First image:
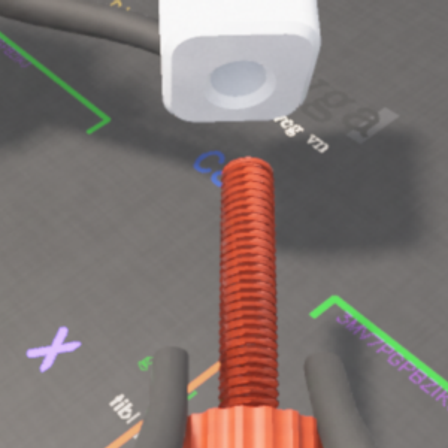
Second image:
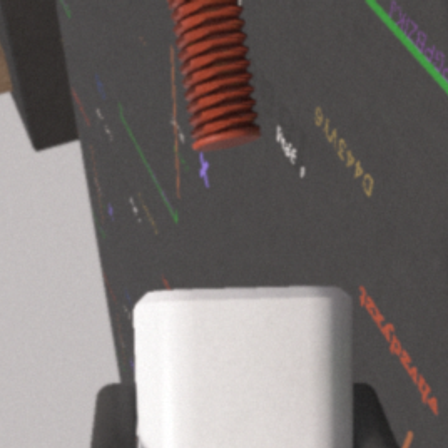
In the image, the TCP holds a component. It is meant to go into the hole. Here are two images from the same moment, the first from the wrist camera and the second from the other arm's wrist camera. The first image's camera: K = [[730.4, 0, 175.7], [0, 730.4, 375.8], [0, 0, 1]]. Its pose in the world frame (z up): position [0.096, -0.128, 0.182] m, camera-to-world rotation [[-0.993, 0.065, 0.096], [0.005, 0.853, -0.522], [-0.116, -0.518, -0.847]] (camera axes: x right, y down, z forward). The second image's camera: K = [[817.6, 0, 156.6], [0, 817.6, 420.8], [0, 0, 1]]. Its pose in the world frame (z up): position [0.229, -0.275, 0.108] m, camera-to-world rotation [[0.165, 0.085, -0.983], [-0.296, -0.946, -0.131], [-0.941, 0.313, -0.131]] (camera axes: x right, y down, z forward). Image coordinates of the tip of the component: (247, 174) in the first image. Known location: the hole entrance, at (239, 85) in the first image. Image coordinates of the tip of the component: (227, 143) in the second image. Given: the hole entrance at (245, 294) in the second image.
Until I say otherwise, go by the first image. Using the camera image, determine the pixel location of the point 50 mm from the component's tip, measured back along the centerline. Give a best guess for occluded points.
(248, 377)
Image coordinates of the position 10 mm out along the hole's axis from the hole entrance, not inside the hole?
(241, 122)
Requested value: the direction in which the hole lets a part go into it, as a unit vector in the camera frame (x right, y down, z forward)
[-0.04, -0.96, 0.27]
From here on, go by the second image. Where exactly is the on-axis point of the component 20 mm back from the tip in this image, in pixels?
(207, 17)
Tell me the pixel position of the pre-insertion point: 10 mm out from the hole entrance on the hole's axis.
(243, 235)
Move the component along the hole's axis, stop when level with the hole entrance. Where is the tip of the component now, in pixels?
(230, 295)
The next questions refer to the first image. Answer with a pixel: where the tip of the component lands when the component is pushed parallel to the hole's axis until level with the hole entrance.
(240, 78)
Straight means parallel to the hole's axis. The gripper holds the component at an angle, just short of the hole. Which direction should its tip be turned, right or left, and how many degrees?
Left, 3 degrees
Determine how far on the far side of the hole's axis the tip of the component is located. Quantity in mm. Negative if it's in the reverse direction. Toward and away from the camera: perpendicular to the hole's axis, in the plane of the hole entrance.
-2.4
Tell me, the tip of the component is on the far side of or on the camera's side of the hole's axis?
camera's side
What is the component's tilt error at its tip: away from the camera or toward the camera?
The tip is off by 9° away from the camera.
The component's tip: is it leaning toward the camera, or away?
away
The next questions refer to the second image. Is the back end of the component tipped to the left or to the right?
left
